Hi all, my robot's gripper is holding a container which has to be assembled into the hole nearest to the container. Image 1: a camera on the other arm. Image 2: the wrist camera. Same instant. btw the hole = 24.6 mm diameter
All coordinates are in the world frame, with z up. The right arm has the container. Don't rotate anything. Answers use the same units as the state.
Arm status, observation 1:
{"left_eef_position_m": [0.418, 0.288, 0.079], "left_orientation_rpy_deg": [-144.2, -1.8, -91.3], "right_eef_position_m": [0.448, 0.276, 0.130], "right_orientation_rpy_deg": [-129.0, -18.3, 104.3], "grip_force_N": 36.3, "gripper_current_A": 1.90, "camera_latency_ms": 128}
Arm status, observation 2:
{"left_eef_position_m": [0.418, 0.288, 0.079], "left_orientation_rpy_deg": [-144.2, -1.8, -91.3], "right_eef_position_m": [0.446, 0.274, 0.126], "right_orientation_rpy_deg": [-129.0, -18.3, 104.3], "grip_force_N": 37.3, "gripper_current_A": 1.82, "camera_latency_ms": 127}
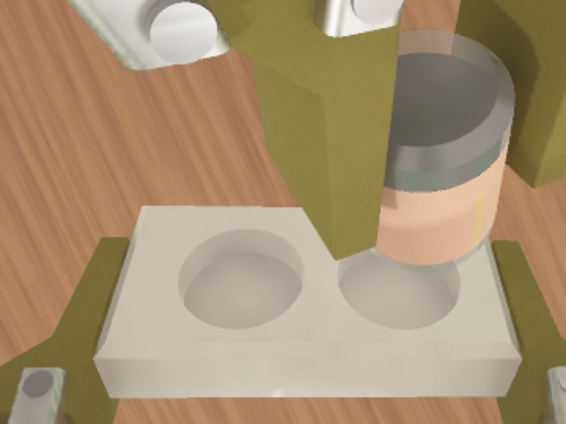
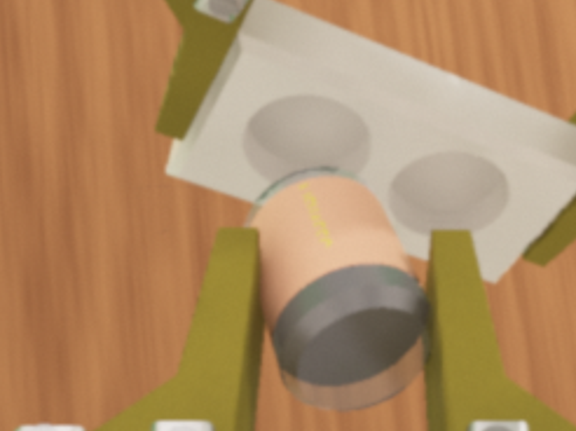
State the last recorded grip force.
37.3 N
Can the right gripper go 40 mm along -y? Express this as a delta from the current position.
[0.000, -0.040, 0.000]
